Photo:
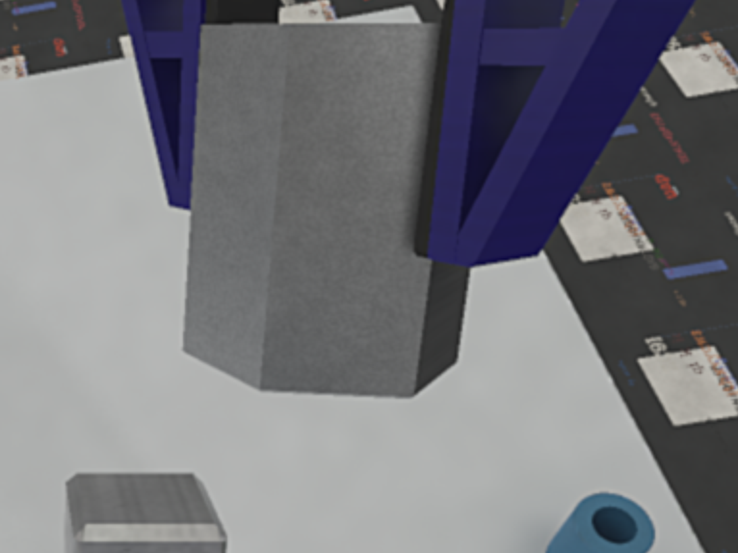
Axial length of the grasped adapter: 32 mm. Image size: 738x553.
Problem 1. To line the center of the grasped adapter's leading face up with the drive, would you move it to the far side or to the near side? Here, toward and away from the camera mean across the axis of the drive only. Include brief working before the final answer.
Leading end at (317, 359), drive at (142, 497)
Gap along the axis ≈ 7.4 mm
Pushed straight on, it lands at (310, 428)
Its miss has a component of 82.6 px to the far side
Scale that way ≈ 3.97 px/mm
Offset = 82.6 / 3.97 = 20.8 mm
So: Near side
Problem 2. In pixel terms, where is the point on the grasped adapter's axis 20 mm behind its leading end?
(337, 156)
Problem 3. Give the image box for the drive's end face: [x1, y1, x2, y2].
[76, 472, 216, 524]
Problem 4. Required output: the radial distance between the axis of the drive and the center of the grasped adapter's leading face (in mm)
25.6 mm
